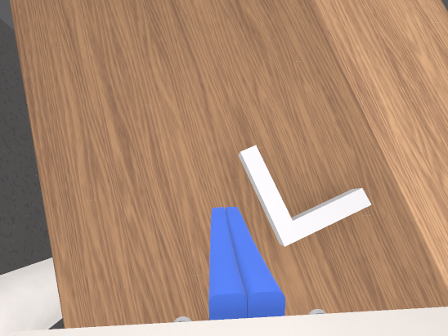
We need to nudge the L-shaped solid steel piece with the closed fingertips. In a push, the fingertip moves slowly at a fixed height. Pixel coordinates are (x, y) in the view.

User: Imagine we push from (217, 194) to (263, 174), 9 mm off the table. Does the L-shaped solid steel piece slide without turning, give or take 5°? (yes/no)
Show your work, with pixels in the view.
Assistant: In the view, it goes mostly right.
The center of mass is at (294, 202).
The push's line passes above the center of mass.
Pushing right, above the center of mass, turns it clockwise.
Answer: no
